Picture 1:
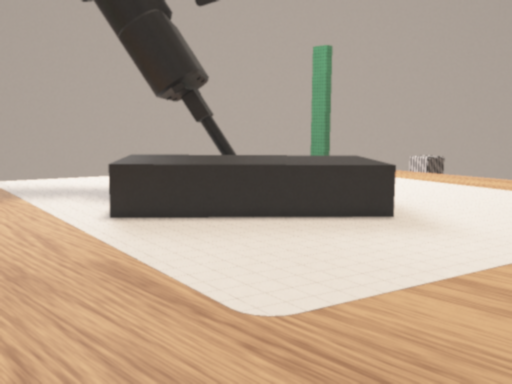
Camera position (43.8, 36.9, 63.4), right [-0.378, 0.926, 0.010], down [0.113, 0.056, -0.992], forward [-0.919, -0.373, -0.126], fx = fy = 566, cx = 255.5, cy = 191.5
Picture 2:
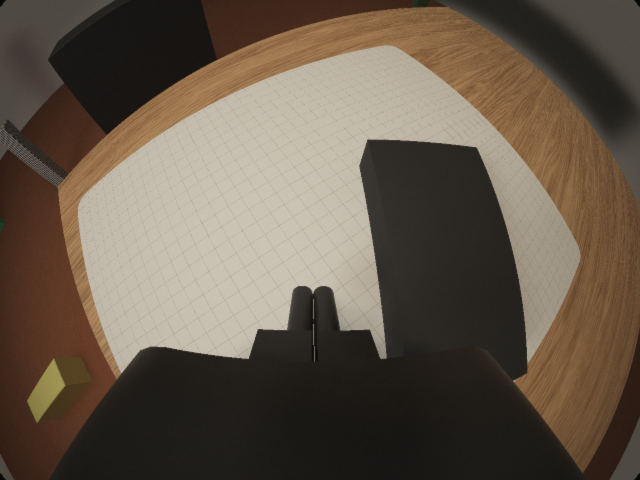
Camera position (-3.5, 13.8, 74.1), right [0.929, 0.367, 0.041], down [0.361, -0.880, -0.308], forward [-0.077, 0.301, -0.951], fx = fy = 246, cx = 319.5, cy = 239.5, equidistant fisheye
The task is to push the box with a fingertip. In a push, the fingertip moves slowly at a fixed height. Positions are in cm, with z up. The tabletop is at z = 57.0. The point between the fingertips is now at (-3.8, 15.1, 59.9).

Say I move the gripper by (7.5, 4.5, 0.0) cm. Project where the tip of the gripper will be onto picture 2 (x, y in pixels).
(444, 267)

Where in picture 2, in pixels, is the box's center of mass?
(450, 264)

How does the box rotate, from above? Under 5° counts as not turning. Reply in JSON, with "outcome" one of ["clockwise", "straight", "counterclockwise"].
{"outcome": "straight"}

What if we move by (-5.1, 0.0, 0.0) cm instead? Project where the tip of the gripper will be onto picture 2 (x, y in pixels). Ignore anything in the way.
(235, 261)

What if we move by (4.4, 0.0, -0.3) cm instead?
(380, 320)
